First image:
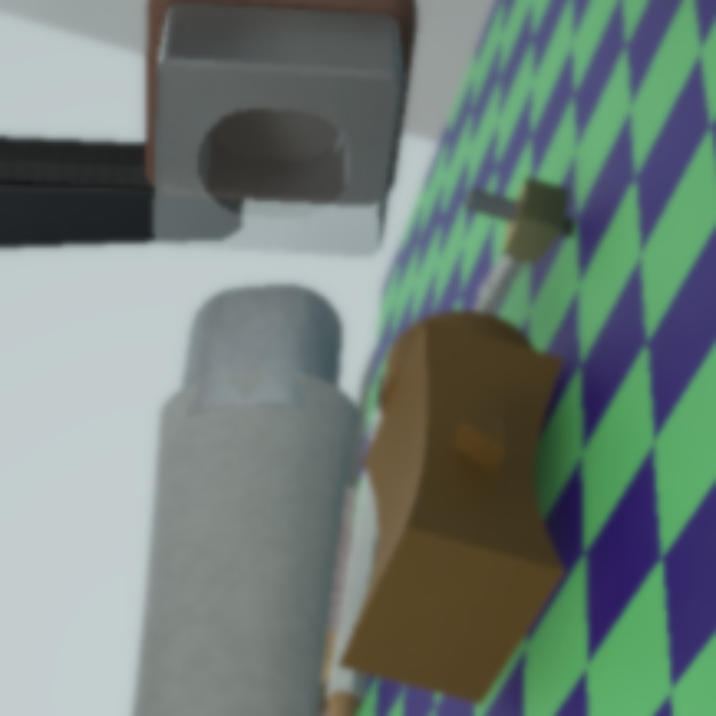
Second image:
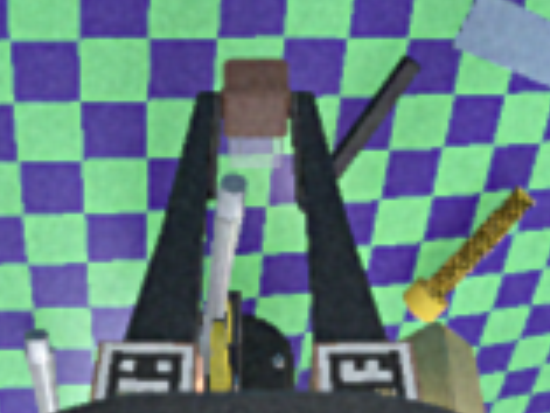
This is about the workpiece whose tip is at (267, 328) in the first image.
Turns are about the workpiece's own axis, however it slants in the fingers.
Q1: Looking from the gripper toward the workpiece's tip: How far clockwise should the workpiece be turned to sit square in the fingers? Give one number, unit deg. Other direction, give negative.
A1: +12

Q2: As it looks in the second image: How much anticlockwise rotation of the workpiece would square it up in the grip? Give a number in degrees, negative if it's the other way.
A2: +12

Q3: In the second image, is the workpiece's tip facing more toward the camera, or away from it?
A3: Toward
